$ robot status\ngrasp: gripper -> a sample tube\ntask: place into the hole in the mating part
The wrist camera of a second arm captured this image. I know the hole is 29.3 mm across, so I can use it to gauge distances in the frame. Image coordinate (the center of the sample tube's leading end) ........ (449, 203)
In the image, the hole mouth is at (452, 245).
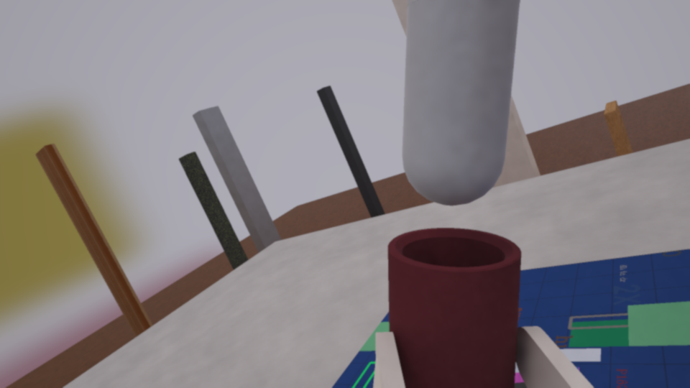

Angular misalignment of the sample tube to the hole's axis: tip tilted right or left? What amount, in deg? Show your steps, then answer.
Tip at (449, 203)
50 mm back along its center line: (460, 21)
If it were straight, that would be at (451, 22)
The difference has a component of 9.2 px right
At about 3.88 px/mm, that's 9.2 / 3.88 = 2.4 mm
Its tail end leans asin(2.4 / 50) = 3° that way, so its tip points left
Answer: 3 degrees left

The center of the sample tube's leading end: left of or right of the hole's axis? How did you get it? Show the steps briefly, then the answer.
Tip at (449, 203), hole at (452, 245)
Gap along the axis ≈ 12.1 mm
Pushed straight in, it lands at (448, 242)
Its miss has a component of 3.7 px left
Scale that way ≈ 3.48 px/mm
Offset = 3.7 / 3.48 = 1.1 mm
Answer: left

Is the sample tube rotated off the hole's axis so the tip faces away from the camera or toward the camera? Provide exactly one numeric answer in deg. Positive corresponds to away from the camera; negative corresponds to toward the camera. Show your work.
If it were straight, the sample tube would be seen about 77° from end-on
It's seen about 76° from end-on
Its tail end leans 77 - 76 = 1° toward the camera, so its tip points away from the camera
Answer: 1

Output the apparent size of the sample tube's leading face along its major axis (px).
20

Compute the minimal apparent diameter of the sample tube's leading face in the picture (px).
5

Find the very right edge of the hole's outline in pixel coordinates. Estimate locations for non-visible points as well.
(505, 248)

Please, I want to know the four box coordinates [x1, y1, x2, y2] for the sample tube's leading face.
[439, 200, 458, 205]

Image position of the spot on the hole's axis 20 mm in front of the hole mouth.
(453, 178)

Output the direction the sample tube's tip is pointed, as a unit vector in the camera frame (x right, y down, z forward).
[0.00, 0.97, 0.24]

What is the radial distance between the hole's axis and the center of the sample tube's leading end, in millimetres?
3.0

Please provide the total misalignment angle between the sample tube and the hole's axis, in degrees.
3
